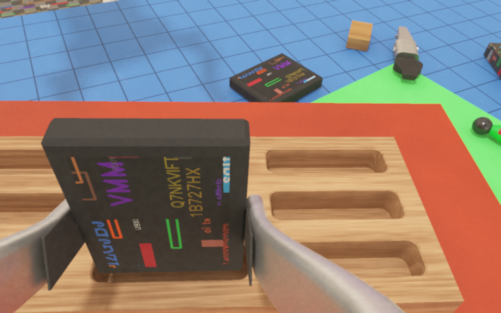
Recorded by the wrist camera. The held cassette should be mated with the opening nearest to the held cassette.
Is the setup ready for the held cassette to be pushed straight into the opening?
Yes. It's lined up and straight, so guide it straight in.
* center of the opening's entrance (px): x=172, y=261
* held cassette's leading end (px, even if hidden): x=172, y=260
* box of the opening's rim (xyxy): [93, 242, 248, 281]
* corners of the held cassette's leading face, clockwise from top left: x=106, y=252, x=238, y=250, x=238, y=268, x=102, y=271
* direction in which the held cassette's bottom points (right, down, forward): [-0.05, 0.70, 0.71]
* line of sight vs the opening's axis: 31 degrees

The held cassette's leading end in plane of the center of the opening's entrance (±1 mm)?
yes
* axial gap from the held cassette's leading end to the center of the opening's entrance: 0.1 mm
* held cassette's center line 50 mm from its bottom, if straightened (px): x=155, y=163
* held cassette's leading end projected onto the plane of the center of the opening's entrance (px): x=172, y=261
